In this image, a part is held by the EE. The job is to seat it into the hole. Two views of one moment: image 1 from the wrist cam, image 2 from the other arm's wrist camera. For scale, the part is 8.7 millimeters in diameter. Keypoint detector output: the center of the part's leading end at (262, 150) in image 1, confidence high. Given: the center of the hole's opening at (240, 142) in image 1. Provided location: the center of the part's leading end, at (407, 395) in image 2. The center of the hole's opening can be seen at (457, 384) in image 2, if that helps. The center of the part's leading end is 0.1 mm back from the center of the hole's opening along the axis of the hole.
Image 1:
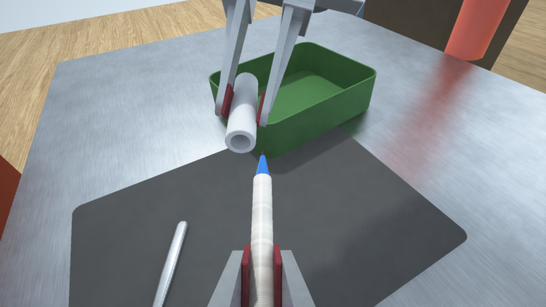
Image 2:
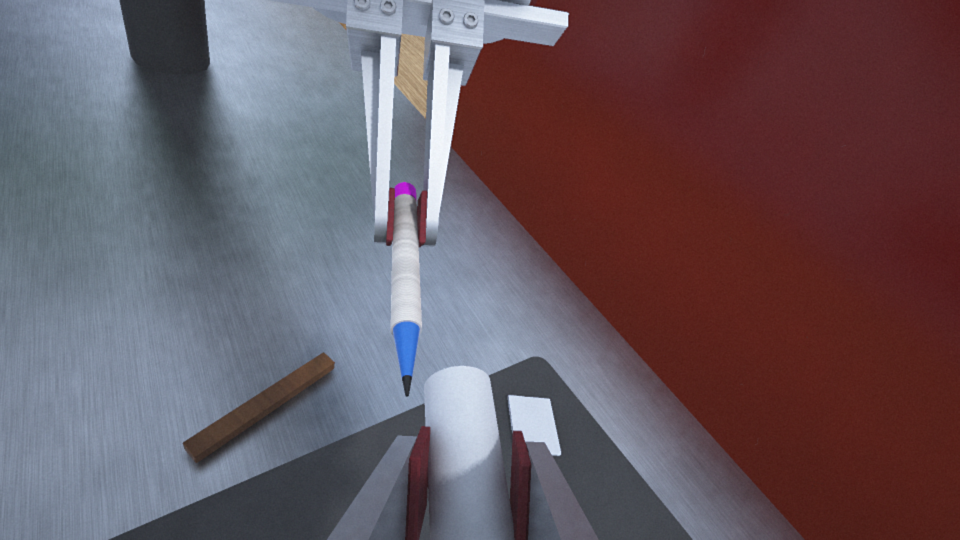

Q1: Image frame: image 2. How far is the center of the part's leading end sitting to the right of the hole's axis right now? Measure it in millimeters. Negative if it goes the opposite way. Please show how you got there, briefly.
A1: Leading end at (407, 395), hole at (457, 384)
Gap along the axis ≈ 0.1 mm
Pushed straight in, it lands at (407, 396)
Its miss has a component of 50.8 px to the left
Scale that way ≈ 4.13 px/mm
Offset = 50.8 / 4.13 = 12.3 mm
So: -12.3
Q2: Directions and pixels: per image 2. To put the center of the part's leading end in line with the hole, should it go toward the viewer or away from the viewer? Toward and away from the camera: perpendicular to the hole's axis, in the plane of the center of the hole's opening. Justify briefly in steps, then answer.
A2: Image 2: leading end at (407, 395), hole at (457, 384)
Image 1: leading end at (262, 150), hole at (240, 142)
Let g be the gap along the axis, d the offset away from image 2's camera, and s the offset to the right in image 2
s ≈ -12.3 mm
In image 2 it looks -1.4 mm out along the axis: 0.84 g - 0.53 d - 0.03 s = -1.4
In image 1 it looks 2.9 mm out along the axis: 0.66 g + 0.75 d - 0.01 s = 2.9
Solving: g = 0.1 mm, d = 3.6 mm
So: Toward
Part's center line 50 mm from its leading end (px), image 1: (262, 235)
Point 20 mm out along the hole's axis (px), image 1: (237, 170)
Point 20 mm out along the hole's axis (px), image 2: (450, 321)
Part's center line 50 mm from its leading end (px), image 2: (405, 259)
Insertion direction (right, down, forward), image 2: [0.12, 0.69, -0.72]
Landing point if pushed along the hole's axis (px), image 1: (262, 150)
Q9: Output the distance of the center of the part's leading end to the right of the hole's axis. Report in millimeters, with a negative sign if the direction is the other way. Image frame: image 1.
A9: +12.0
